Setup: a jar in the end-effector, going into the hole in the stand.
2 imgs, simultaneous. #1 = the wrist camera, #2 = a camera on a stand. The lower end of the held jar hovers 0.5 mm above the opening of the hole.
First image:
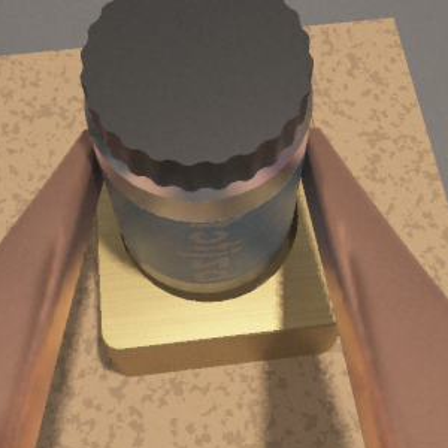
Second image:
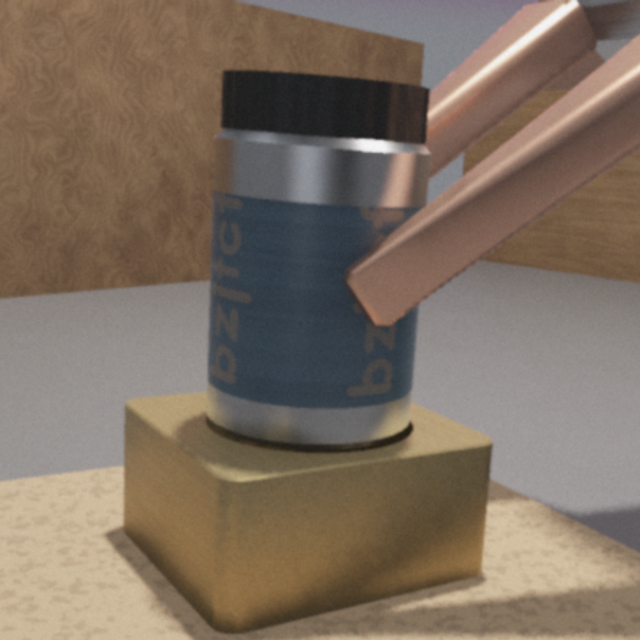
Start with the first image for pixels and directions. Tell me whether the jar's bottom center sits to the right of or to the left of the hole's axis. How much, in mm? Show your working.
Bottom at (205, 207), hole at (208, 211)
Gap along the axis ≈ 0.5 mm
Pushed straight in, it lands at (205, 208)
Its miss has a component of 2.8 px to the left
Scale that way ≈ 3.64 px/mm
Offset = 2.8 / 3.64 = 0.8 mm
Answer: 0.8 mm left
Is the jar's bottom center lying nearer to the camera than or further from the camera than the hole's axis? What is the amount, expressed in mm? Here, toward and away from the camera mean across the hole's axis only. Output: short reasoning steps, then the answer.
The first image: bottom at (205, 207), hole at (208, 211)
The second image: bottom at (308, 420), hole at (311, 421)
Let g be the gap along the axis, d the offset away from the first image's camera, and s the offset to the right in the first image
s ≈ -0.8 mm
In the first image it looks 1.0 mm out along the axis: 0.36 g + 0.93 d = 1.0
In the second image it looks 0.2 mm out along the axis: 0.96 g - 0.11 d + 0.26 s = 0.2
Solving: g = 0.5 mm, d = 0.9 mm
Answer: 0.9 mm further
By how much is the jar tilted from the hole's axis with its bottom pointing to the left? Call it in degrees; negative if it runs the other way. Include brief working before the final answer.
Bottom at (205, 207)
50 mm back along its center line: (200, 123)
If it were straight, that would be at (204, 123)
The difference has a component of 3.9 px to the left
At about 4.49 px/mm, that's 3.9 / 4.49 = 0.9 mm
Its rear end leans asin(0.9 / 50) = 1° that way, so its bottom points to the right
Answer: -1
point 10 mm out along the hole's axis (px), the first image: (208, 197)
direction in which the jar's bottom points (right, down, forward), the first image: [0.02, 0.55, 0.83]
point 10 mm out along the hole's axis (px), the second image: (313, 380)
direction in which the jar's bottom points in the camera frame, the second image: [-0.08, 0.97, 0.21]
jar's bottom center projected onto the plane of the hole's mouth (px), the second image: (308, 422)
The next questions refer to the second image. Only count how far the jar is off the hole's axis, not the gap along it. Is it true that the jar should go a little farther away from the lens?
Yes
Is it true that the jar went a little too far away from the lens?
No
